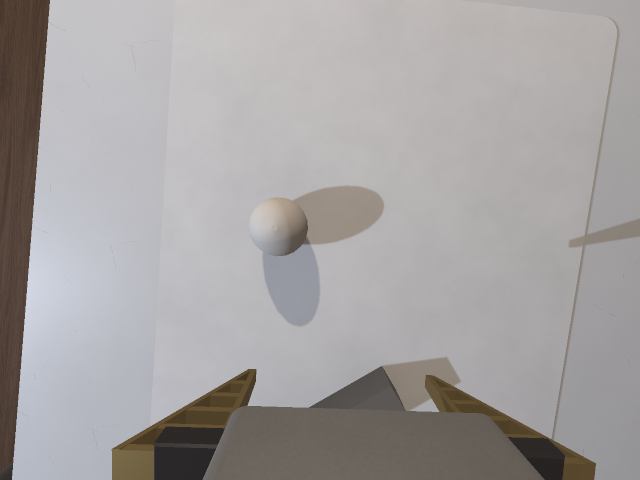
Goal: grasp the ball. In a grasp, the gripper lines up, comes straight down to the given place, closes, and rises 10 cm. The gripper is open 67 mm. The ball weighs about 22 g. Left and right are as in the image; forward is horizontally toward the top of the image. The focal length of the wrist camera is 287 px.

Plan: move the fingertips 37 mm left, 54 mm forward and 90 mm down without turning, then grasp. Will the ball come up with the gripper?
Yes.
